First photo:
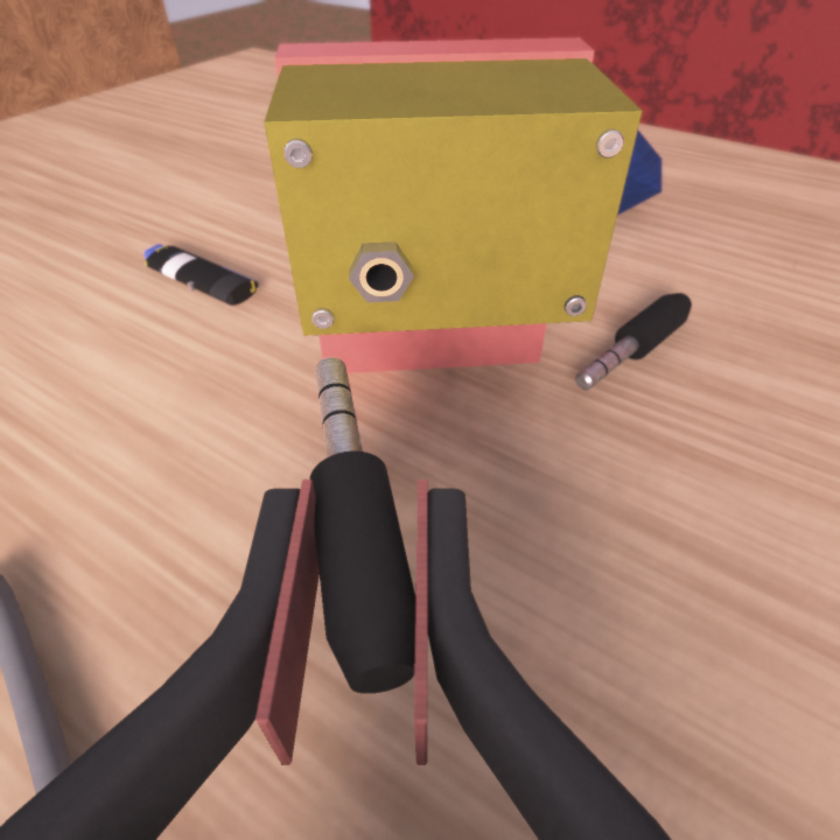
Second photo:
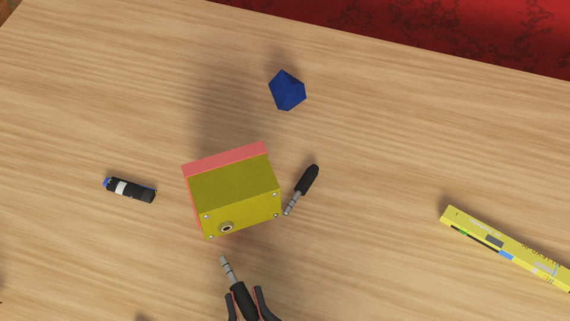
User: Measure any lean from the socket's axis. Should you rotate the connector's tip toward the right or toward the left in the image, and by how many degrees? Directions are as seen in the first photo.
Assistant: Toward the right, 8°
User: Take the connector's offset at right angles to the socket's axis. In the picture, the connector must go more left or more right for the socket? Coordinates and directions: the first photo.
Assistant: More right
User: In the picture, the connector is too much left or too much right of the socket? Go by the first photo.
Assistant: Too much left
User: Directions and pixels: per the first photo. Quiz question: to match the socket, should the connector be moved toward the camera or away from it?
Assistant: Toward it
